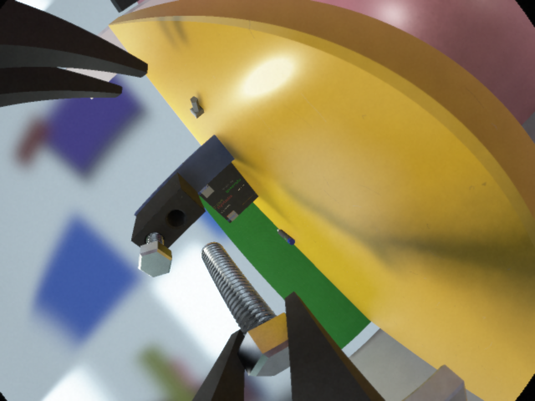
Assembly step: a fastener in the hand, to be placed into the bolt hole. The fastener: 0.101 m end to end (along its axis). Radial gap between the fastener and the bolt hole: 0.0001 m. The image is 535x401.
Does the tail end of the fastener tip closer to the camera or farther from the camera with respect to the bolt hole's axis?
Closer
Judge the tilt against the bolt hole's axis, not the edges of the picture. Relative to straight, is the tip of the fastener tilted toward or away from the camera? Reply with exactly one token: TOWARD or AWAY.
AWAY
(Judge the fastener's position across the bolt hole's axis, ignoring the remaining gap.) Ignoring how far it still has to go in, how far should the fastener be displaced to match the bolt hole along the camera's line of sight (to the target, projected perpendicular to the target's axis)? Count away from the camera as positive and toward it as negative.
-2.6 mm
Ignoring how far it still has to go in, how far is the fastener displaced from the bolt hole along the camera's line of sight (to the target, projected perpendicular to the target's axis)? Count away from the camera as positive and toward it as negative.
+2.6 mm
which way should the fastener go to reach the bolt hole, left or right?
left
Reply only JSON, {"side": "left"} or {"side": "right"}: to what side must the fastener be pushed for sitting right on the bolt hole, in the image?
{"side": "left"}
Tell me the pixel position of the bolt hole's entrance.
(176, 219)
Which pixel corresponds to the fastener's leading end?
(212, 252)
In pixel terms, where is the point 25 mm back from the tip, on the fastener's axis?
(223, 270)
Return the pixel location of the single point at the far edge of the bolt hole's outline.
(178, 227)
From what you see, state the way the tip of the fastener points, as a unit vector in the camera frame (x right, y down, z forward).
[-0.49, -0.29, 0.82]
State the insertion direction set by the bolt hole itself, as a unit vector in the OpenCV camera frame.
[-0.43, -0.37, 0.82]
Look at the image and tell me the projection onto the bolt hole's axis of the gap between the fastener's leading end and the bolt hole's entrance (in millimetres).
66.5
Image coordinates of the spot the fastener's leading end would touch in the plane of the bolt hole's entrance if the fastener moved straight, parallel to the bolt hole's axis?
(197, 215)
